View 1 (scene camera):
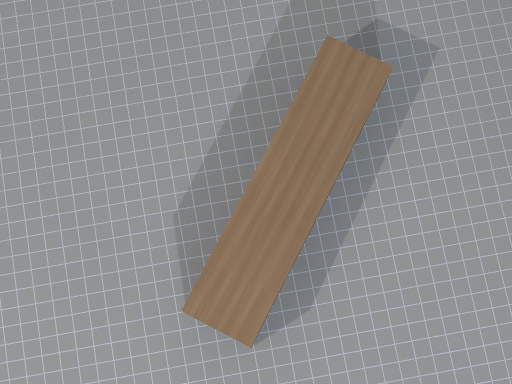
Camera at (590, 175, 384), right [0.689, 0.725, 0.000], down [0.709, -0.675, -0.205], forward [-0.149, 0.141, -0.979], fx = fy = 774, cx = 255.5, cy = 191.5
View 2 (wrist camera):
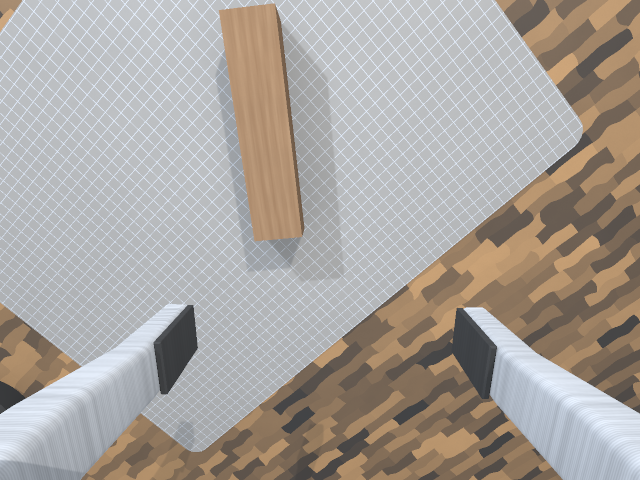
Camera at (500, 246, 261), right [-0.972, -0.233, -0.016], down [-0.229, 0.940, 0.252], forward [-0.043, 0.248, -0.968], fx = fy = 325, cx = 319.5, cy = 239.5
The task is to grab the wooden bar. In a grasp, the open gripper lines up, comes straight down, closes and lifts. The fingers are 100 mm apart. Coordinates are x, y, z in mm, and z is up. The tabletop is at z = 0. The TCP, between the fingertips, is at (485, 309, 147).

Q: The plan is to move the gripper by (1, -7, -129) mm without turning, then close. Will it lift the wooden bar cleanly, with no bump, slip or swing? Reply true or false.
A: false
